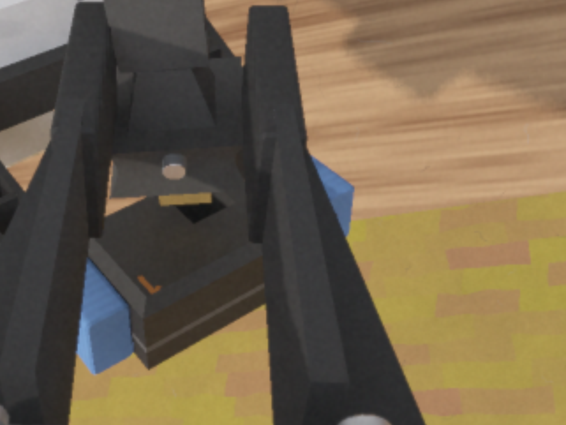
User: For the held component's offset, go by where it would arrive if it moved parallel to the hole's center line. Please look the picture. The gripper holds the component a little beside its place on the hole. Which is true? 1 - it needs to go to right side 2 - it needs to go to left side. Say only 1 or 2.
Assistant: 1

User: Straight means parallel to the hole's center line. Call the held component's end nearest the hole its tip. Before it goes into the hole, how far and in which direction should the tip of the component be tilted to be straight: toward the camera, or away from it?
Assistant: 10° toward the camera

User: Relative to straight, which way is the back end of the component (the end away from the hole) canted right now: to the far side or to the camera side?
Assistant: Camera side

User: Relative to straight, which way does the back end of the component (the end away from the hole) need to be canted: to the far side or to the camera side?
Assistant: Far side

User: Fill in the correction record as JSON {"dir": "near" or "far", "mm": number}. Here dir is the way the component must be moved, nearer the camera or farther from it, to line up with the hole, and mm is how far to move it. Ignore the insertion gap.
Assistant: {"dir": "far", "mm": 1.7}

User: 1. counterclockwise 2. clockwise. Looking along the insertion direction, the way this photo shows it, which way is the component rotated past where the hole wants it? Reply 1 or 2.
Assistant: 2

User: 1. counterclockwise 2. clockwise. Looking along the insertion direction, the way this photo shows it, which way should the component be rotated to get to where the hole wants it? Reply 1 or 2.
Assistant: 1

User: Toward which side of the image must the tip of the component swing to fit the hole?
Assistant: Left
